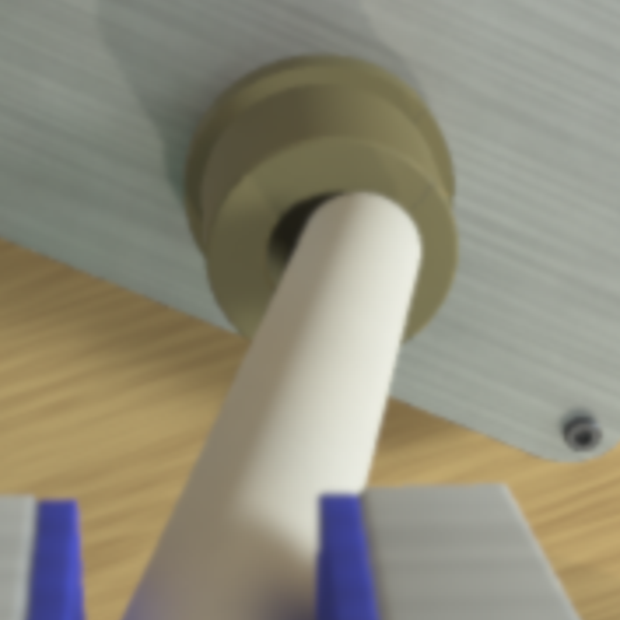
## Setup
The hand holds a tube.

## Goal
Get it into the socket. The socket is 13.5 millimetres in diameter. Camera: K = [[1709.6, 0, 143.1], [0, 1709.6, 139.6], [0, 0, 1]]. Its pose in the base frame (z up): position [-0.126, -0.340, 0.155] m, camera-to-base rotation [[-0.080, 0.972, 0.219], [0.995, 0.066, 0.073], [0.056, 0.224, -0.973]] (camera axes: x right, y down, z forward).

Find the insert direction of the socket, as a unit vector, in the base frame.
[-0.16, 0.06, -0.99]
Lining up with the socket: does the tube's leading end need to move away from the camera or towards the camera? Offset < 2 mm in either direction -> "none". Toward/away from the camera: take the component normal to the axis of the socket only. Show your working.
Tip at (361, 249), socket at (332, 256)
Gap along the axis ≈ 2.6 mm
Pushed straight in, it lands at (358, 238)
Its miss has a component of 11.9 px towards the camera
Scale that way ≈ 8.83 px/mm
Offset = 11.9 / 8.83 = 1.3 mm
Answer: none
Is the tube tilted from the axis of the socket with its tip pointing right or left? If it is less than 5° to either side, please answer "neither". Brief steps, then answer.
Tip at (361, 249)
50 mm back along its center line: (288, 455)
If it were straight, that would be at (433, 541)
The difference has a component of 121.9 px left
At about 13.7 px/mm, that's 121.9 / 13.7 = 8.9 mm
Its tail end leans asin(8.9 / 50) = 10° that way, so its tip points right
Answer: right
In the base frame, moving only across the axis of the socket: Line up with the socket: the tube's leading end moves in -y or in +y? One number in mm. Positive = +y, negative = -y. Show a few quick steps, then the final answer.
Move right ≈ -3.0 mm, along [-0.31, 0.94, 0.10]
Move away from the camera ≈ 1.3 mm, along [0.94, 0.33, -0.13]
y: -3.0 × 0.94 + 1.3 × 0.33 = -2.4 mm
Answer: -2.4
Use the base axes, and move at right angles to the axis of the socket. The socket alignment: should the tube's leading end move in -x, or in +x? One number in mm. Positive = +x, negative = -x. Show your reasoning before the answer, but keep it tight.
Move right ≈ -3.0 mm, along [-0.31, 0.94, 0.10]
Move away from the camera ≈ 1.3 mm, along [0.94, 0.33, -0.13]
x: -3.0 × -0.31 + 1.3 × 0.94 = 2.2 mm
Answer: 2.2
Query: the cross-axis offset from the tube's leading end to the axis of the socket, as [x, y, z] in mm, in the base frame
[2.2, -2.4, -0.5]
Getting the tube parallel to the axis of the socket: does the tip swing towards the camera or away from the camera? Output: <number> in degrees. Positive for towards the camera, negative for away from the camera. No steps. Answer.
10
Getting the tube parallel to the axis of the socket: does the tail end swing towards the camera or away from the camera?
away
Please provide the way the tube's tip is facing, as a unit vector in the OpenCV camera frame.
[0.23, -0.24, 0.94]
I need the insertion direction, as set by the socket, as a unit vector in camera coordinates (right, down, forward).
[0.01, -0.37, 0.93]
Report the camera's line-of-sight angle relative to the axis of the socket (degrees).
26
